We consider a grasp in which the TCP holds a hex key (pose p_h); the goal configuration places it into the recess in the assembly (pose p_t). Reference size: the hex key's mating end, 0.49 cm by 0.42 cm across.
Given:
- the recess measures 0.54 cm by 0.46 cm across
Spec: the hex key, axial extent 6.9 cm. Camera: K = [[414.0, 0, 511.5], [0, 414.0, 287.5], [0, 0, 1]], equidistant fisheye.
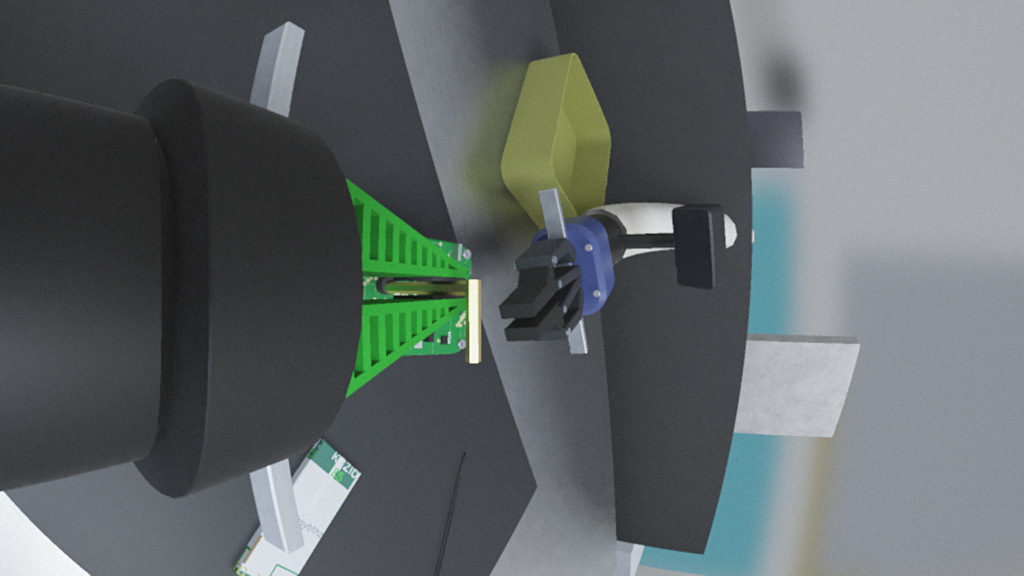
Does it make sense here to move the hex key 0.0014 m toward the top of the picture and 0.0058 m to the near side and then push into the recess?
No. That move goes the wrong way. Tilt the hex key's tail end 6° to the far side, pivoting on its tip. Twist it 4° clockwise, as seen from its tail end. Shift the hex key 0.0014 m toward the top of the picture and 0.0058 m to the far side. Then push it straight in.
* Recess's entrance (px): [390, 285]
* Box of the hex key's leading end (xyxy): [384, 282, 393, 293]
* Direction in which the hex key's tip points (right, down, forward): [-0.64, 0.00, 0.76]
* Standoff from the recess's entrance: 0.0092 m
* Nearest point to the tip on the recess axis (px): [400, 285]
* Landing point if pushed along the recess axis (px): [379, 287]
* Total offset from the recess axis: 0.0060 m
